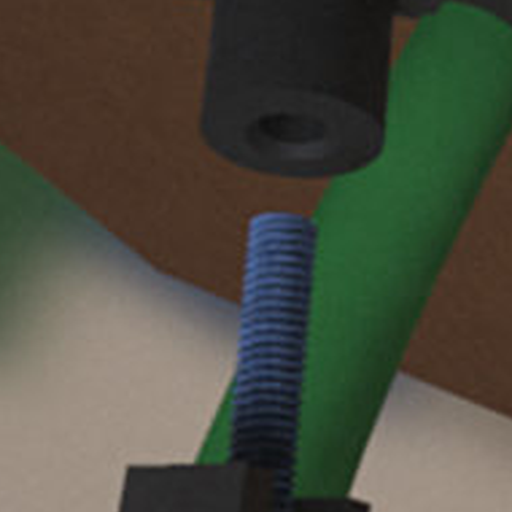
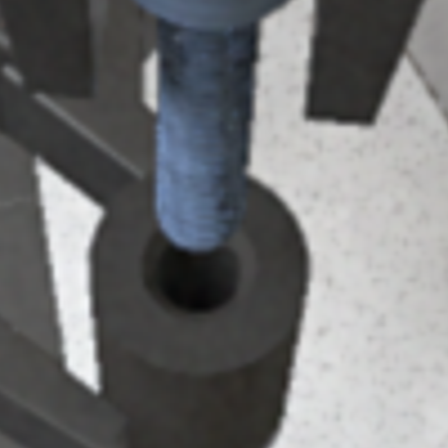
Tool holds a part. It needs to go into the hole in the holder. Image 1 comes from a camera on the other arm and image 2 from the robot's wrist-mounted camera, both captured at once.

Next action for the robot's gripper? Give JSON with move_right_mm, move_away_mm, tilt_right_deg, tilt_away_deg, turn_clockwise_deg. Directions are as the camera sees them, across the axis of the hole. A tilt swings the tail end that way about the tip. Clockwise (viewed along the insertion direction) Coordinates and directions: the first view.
{"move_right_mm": 0.0, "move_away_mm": 0.0, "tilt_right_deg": 0, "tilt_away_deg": 0, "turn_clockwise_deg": 0}
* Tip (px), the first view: (284, 225)
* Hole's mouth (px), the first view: (292, 137)
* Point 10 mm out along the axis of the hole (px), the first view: (284, 217)
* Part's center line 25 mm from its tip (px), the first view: (264, 441)
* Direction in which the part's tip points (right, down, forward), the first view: [0.08, -0.97, 0.24]
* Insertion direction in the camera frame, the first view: [0.08, -0.97, 0.24]
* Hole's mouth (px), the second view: (198, 267)
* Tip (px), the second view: (201, 210)
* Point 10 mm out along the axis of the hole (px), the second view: (201, 216)
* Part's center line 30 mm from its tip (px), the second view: (209, 8)
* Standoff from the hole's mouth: 0.011 m
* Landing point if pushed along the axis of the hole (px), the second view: (198, 266)
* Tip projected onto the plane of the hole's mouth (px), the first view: (292, 137)
